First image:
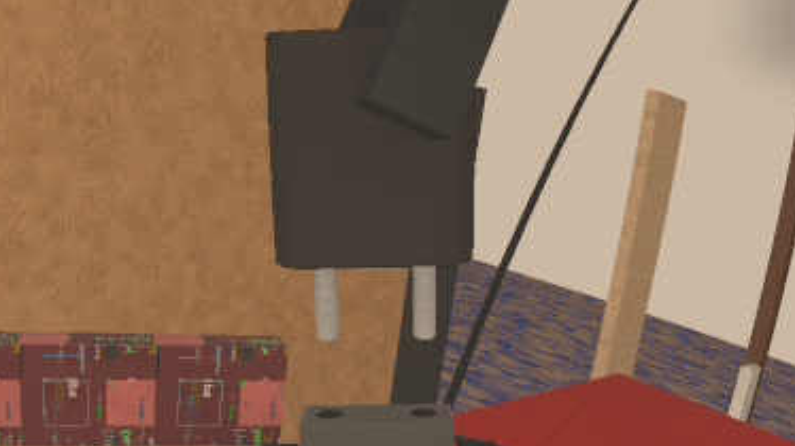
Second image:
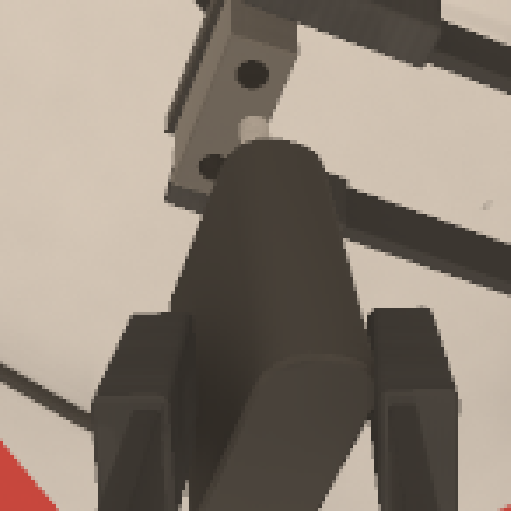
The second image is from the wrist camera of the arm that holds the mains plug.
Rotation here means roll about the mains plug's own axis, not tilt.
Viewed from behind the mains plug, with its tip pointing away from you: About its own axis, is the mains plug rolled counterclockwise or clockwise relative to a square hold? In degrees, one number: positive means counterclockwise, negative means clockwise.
-21
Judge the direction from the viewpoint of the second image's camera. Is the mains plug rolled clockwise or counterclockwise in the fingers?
clockwise
